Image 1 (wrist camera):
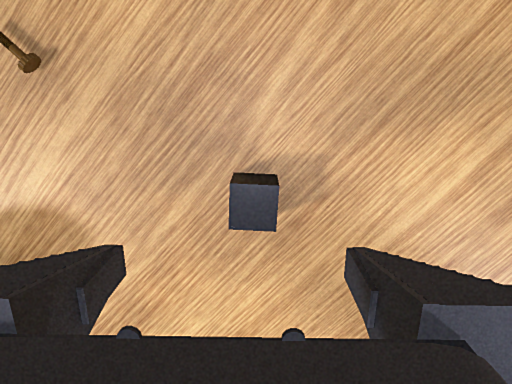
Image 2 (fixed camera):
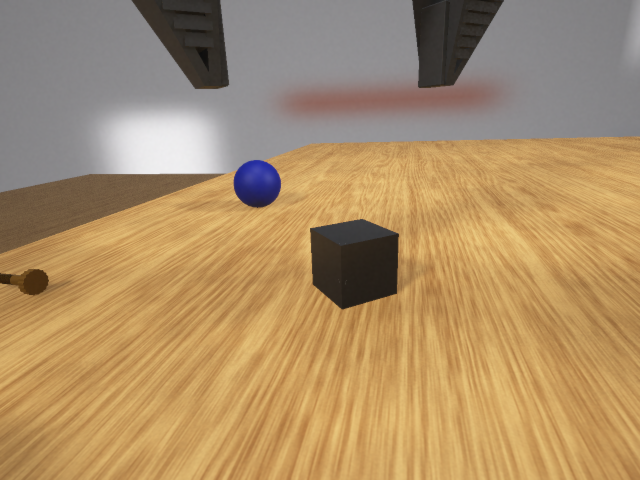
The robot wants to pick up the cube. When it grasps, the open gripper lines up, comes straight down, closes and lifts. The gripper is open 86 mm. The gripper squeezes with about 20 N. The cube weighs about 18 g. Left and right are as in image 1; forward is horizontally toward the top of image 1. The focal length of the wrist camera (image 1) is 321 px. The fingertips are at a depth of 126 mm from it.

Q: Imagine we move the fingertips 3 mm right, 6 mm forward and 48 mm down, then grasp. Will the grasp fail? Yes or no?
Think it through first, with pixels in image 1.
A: Open fingertips: (167, 205) and (329, 206)
Their height above the table: 35 mm
Way in: clear.
Between the pads: nothing. They close 8 mm short of it.
Answer: Yes

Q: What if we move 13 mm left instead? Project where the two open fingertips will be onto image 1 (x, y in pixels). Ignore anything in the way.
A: (92, 259) and (310, 261)

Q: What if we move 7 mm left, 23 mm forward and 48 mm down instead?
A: (143, 174) and (310, 175)
